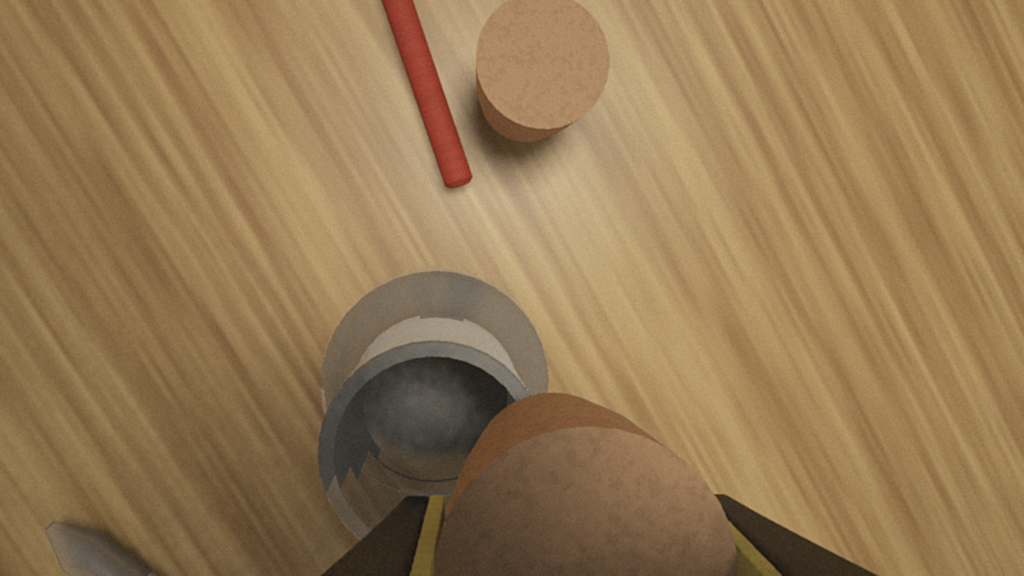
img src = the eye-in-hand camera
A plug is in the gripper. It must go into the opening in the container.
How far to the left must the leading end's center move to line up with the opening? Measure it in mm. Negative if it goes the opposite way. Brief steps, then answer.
Leading end at [552, 472], opening at [433, 453]
Gap along the axis ≈ 1.2 mm
Pushed straight in, it lands at [551, 470]
Its miss has a component of 110.6 px to the right
Scale that way ≈ 5.61 px/mm
Offset = 110.6 / 5.61 = 19.7 mm
Final answer: 19.7
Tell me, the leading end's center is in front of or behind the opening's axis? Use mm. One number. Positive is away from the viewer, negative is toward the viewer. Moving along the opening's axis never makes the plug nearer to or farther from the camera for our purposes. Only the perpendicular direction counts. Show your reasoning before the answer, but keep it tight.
Leading end at [552, 472], opening at [433, 453]
Gap along the axis ≈ 1.2 mm
Pushed straight in, it lands at [551, 470]
Its miss has a component of 46.8 px away from the viewer
Scale that way ≈ 5.47 px/mm
Offset = 46.8 / 5.47 = 8.6 mm
Final answer: 8.6
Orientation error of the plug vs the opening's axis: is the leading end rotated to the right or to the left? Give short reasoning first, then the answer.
Leading end at [552, 472]
30 mm back along its center line: [574, 540]
If it were straight, that would be at [589, 546]
The difference has a component of 13.0 px to the left
At about 7.46 px/mm, that's 13.0 / 7.46 = 1.7 mm
Its rear end leans asin(1.7 / 30) = 3° that way, so its leading end points to the right
Final answer: Right
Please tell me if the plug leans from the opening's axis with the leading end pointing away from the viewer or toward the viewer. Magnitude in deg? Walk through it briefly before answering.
Leading end at [552, 472]
30 mm back along its center line: [574, 540]
If it were straight, that would be at [589, 546]
The difference has a component of 9.4 px toward the viewer
At about 7.26 px/mm, that's 9.4 / 7.26 = 1.3 mm
Its rear end leans asin(1.3 / 30) = 2° that way, so its leading end points away from the viewer
Final answer: Away, 2 degrees
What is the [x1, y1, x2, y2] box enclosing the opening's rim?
[333, 356, 529, 548]
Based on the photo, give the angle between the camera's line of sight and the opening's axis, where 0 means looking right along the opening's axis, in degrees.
17 degrees
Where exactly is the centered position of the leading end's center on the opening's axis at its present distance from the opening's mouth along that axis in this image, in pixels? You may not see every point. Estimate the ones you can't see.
[433, 455]
